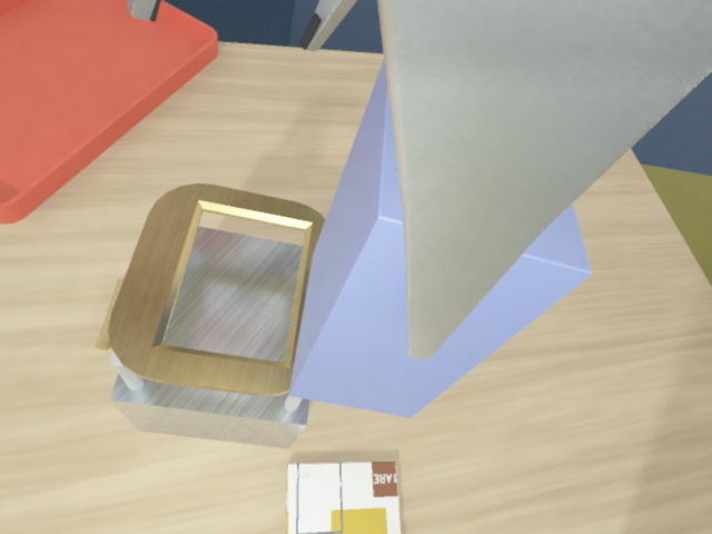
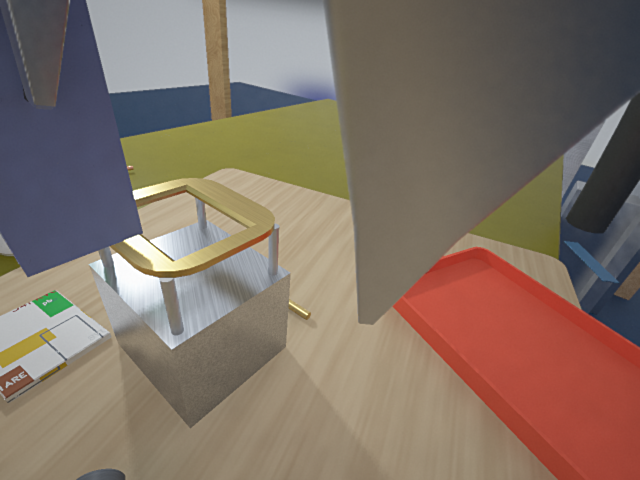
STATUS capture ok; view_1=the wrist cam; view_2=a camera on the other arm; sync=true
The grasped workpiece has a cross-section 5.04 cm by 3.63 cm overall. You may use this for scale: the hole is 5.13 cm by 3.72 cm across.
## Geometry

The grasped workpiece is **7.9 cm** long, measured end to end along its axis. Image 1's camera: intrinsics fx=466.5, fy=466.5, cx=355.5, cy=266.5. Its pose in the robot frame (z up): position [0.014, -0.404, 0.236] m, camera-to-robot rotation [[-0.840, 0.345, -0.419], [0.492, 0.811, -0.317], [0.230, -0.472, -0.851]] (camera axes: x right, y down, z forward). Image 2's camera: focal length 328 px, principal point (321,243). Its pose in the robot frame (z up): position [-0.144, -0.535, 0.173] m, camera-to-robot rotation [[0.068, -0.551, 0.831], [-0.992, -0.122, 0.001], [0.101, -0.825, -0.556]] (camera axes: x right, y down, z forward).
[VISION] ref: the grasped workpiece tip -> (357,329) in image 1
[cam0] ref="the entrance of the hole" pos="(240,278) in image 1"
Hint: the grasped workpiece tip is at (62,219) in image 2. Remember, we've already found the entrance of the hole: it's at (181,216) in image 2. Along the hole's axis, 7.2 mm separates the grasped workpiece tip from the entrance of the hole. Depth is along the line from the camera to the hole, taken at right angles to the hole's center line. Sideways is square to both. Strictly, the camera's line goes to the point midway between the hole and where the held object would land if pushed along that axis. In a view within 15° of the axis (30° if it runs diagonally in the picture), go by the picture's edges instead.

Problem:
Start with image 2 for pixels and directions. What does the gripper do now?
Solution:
Swing the grasped workpiece's top 6° to the far side, pivoting on its lower end. Shift the grasped workpiece 42.0 mm right. Then slide it straight in.
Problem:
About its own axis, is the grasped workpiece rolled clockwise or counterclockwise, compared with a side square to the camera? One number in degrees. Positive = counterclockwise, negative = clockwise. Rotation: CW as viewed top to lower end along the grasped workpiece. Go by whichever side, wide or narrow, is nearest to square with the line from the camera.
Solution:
8
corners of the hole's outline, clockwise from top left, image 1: (202,205), (306,226), (284,361), (160,342)
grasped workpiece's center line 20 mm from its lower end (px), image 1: (377,298)
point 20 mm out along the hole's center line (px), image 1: (242,248)
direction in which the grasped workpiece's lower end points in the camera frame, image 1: [-0.28, 0.55, 0.79]
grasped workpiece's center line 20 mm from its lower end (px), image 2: (42,172)
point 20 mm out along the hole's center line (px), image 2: (174,175)
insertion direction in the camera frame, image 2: [-0.10, 0.83, 0.56]
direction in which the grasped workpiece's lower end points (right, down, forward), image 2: [-0.15, 0.76, 0.63]
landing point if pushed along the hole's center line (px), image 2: (69,235)
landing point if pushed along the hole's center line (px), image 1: (352,337)
